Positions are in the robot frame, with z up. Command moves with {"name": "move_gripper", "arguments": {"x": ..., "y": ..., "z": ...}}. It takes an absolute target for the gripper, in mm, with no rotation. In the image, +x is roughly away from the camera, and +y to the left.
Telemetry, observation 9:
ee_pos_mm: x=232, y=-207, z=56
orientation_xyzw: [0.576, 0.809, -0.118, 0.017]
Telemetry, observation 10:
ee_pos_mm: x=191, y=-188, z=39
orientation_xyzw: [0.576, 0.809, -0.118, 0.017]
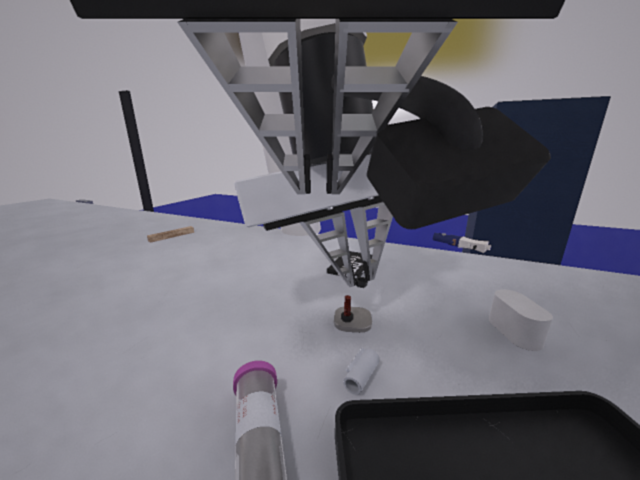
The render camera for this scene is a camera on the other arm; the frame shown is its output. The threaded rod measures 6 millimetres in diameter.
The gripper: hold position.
{"name": "move_gripper", "arguments": {"x": 191, "y": -188, "z": 39}}
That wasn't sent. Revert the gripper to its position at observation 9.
{"name": "move_gripper", "arguments": {"x": 232, "y": -207, "z": 56}}
